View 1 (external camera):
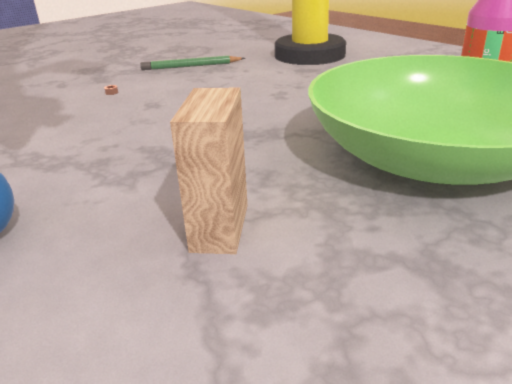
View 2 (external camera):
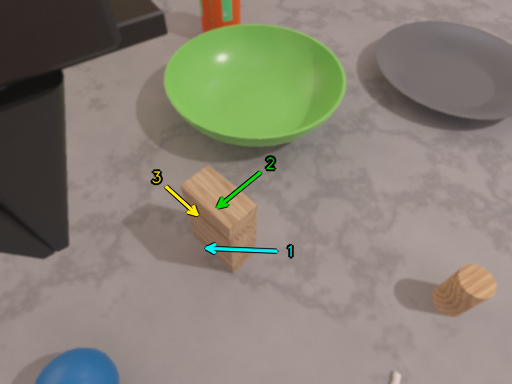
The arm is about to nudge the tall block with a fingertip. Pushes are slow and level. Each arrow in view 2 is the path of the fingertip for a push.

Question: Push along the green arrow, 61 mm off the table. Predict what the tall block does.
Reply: It starts to tip over.
